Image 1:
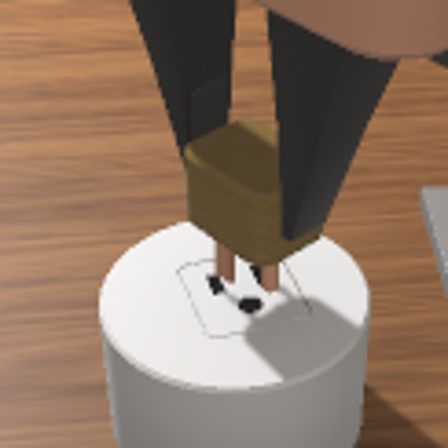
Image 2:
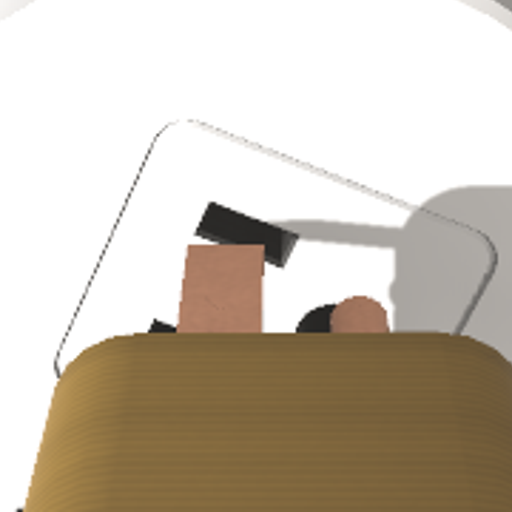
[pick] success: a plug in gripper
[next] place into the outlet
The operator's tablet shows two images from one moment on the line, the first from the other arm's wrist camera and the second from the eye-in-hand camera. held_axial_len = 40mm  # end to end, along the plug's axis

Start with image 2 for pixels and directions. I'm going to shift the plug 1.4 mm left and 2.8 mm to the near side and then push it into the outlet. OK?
No. That move goes the wrong way. Twist the plug 24° clockwise, as seen from its rear end. Shift the plug 1.4 mm left and 2.8 mm to the far side. Then slide it straight in.
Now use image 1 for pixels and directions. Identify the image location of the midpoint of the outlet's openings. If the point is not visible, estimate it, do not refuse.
x=243, y=291
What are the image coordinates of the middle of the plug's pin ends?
x=255, y=277
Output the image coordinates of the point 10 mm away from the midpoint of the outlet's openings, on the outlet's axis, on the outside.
x=243, y=262
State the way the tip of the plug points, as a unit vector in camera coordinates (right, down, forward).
[-0.04, 0.78, 0.63]
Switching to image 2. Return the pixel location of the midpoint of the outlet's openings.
x=272, y=314
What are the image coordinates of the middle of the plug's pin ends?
x=288, y=316
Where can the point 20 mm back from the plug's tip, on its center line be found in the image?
x=290, y=503
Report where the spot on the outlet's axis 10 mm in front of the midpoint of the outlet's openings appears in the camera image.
x=271, y=394
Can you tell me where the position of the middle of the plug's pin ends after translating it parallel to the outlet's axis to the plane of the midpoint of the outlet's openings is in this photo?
x=288, y=286
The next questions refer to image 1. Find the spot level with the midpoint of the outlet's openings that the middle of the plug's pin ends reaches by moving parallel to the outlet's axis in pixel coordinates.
x=255, y=288
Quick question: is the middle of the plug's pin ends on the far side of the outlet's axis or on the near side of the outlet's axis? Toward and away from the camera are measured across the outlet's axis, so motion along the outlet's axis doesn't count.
Far side
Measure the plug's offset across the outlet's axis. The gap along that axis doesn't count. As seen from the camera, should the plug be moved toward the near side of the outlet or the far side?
near
